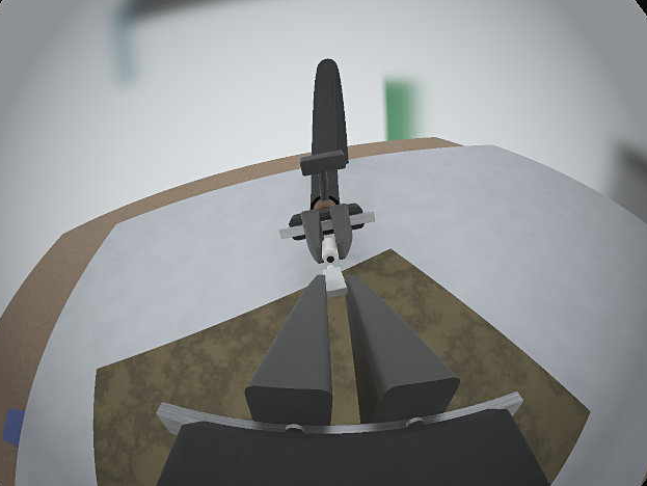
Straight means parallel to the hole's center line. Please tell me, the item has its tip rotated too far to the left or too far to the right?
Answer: Too far to the left.
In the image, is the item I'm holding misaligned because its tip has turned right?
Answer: No
